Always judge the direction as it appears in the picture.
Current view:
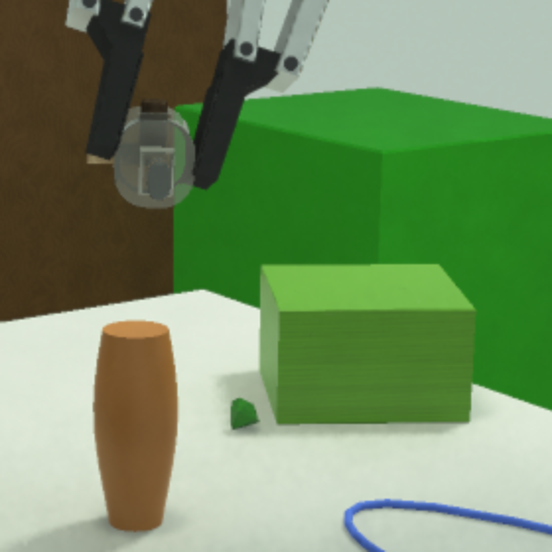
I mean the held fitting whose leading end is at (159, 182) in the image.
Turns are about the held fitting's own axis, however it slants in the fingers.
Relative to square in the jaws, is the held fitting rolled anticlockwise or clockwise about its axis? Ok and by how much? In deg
Anticlockwise, 15°
